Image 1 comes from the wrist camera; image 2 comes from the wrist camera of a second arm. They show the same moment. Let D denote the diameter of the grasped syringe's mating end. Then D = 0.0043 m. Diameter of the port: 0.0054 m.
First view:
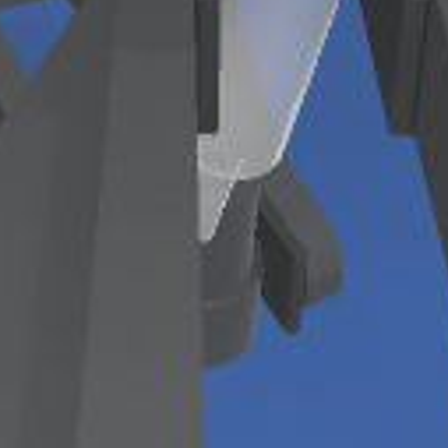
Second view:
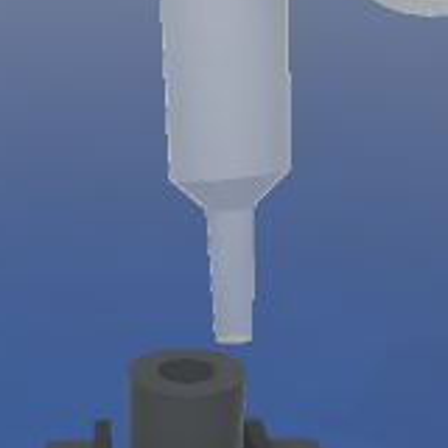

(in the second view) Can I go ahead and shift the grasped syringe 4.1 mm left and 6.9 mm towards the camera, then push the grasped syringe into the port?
Not yet. Swing the grasped syringe's tail end 5° right and 8° towards the camera, pivoting on its tip. Then make that move, and push it straight in.
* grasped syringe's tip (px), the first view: (196,226)
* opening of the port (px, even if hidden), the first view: (210,170)
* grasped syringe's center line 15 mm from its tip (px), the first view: (227,132)
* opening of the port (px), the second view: (186,370)
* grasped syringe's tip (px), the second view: (233,339)
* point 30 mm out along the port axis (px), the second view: (201,2)
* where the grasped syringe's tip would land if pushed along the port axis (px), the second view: (233,343)
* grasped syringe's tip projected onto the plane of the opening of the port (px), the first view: (196,229)
